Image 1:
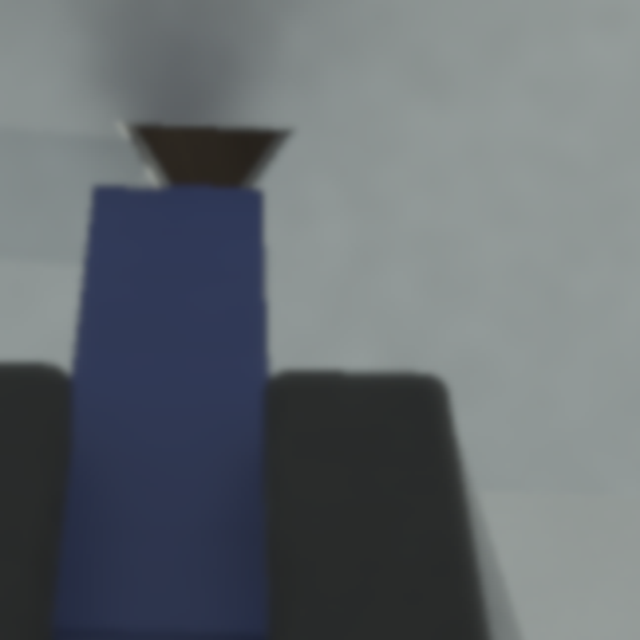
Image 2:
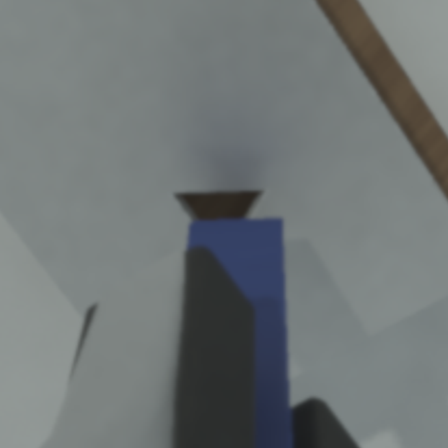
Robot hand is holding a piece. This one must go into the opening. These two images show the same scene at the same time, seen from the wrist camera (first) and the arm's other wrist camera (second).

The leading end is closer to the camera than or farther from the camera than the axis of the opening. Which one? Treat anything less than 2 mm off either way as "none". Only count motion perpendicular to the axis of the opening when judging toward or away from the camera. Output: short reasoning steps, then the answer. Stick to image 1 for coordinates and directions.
Image 1: leading end at (177, 226), opening at (205, 172)
Image 2: leading end at (237, 241), opening at (220, 217)
Let g be the gap along the axis, d the offset away from image 1's camera, and s the offset to the right in image 1
s ≈ -1.7 mm
In image 1 it looks 3.4 mm out along the axis: 0.49 g + 0.87 d + 0.01 s = 3.4
In image 2 it looks 2.6 mm out along the axis: 0.49 g - 0.52 d - 0.7 s = 2.6
Solving: g = 4.4 mm, d = 1.4 mm
Answer: none

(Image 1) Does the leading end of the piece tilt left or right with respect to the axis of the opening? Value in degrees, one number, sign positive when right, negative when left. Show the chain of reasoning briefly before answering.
Leading end at (177, 226)
30 mm back along its center line: (164, 550)
If it were straight, that would be at (164, 550)
The difference has a component of 0.0 px left
At about 20.43 px/mm, that's 0.0 / 20.43 = 0.0 mm
Its rear end leans asin(0.0 / 30) = 0° that way
Answer: 0

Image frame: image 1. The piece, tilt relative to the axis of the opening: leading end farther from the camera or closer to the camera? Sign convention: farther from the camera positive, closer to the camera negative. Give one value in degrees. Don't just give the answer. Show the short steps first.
If it were straight, the piece would be seen about 31° from end-on
It's seen about 31° from end-on
Its rear end leans 31 - 31 = 0°
Answer: 0
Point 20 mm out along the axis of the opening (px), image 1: (203, 353)
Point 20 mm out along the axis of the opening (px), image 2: (213, 316)
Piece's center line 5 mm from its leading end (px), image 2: (237, 265)
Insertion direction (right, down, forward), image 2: [0.04, -0.27, 0.96]
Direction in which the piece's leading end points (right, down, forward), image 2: [0.04, -0.27, 0.96]
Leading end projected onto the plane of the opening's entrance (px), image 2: (238, 222)
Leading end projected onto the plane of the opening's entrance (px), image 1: (179, 191)
